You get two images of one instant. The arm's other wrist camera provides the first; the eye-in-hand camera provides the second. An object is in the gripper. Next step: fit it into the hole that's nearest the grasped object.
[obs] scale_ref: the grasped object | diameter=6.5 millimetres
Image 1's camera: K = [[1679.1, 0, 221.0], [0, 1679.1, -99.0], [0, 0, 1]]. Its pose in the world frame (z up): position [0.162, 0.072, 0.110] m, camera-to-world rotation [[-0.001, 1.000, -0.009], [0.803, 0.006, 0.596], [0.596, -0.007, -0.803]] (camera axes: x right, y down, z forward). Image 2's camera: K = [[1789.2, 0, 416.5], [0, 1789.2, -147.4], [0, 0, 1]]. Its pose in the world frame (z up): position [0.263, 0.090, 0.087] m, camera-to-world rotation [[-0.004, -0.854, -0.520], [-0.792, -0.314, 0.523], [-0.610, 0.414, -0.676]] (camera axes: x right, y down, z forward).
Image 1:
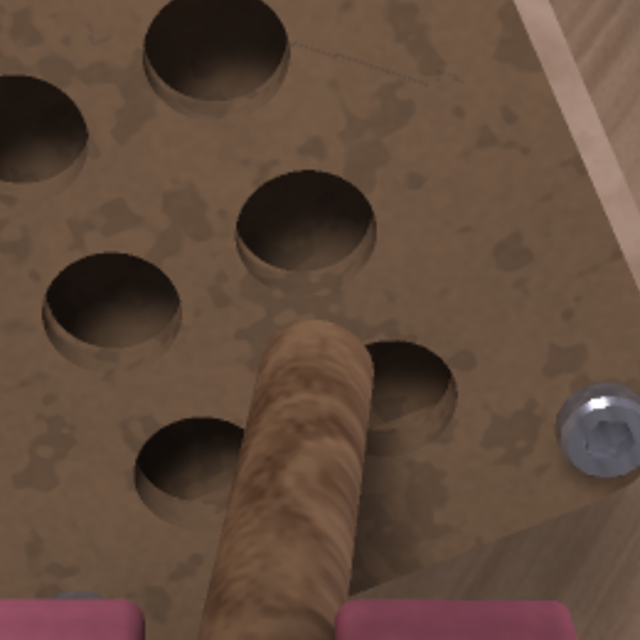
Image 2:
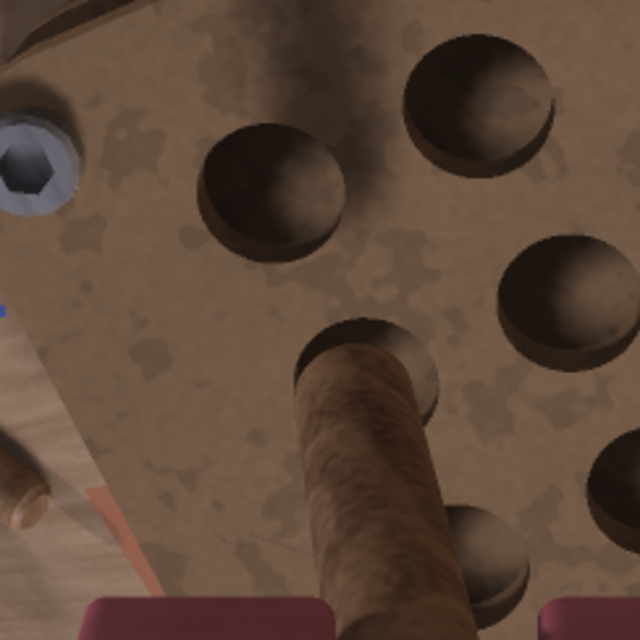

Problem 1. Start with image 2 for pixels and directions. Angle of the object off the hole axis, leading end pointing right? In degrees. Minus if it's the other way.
-10.0

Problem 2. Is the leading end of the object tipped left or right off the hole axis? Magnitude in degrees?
Left, 10.0°

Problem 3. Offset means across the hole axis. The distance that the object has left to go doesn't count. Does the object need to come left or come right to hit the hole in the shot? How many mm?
Right, 0.8 mm

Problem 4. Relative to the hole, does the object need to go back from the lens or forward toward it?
Back from the lens, 3.8 mm.

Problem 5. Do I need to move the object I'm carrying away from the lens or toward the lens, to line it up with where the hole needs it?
I need to move it away from the lens.
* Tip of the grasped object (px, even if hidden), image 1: (318, 360)
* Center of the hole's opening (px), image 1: (306, 233)
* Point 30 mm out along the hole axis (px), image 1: (353, 578)
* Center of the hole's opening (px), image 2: (366, 385)
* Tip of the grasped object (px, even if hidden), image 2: (352, 389)
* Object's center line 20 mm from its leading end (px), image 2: (397, 619)
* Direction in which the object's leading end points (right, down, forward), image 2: [-0.13, -0.21, 0.97]
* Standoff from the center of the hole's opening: 7.6 mm
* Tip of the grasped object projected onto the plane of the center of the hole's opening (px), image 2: (361, 324)
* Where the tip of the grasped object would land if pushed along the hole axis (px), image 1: (309, 289)
